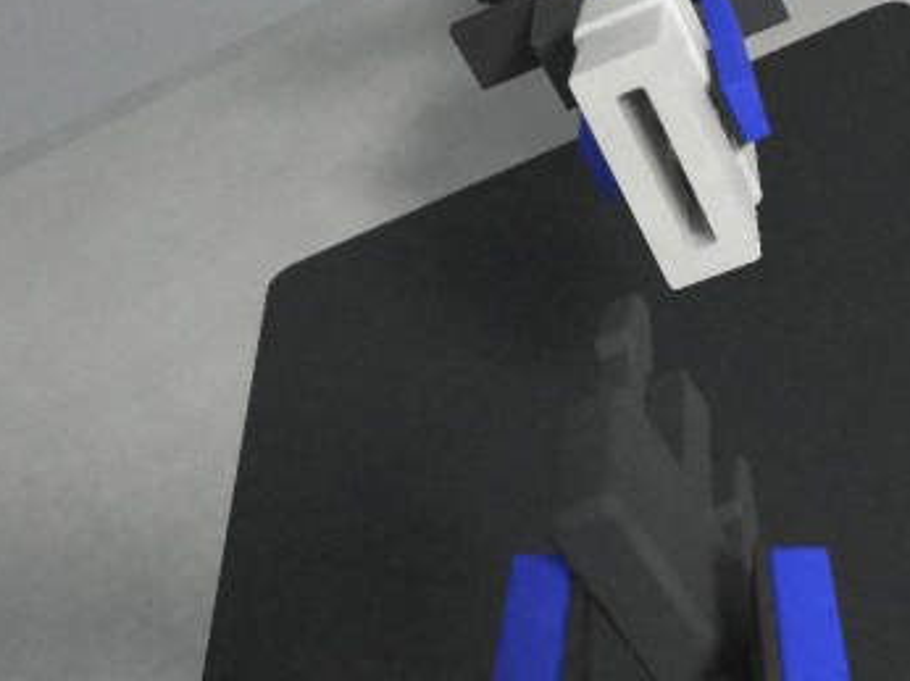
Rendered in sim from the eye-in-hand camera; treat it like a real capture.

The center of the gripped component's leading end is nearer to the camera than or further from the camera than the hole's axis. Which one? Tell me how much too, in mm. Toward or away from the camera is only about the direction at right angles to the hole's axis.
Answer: Nearer, 3.4 mm
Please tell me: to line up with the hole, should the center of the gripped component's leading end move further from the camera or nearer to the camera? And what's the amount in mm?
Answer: Further, 3.4 mm
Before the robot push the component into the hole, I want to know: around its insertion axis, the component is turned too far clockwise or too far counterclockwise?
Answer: Too far counterclockwise
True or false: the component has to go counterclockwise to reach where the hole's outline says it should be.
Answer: False.
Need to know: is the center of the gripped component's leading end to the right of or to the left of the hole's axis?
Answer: Right
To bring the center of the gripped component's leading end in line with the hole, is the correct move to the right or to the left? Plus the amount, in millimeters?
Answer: Left, 2.3 mm
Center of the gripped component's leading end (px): (679, 392)
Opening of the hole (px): (668, 171)
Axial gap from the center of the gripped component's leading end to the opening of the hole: 61.7 mm
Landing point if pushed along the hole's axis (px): (681, 153)
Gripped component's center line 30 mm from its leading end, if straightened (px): (678, 615)
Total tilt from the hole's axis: 0 degrees
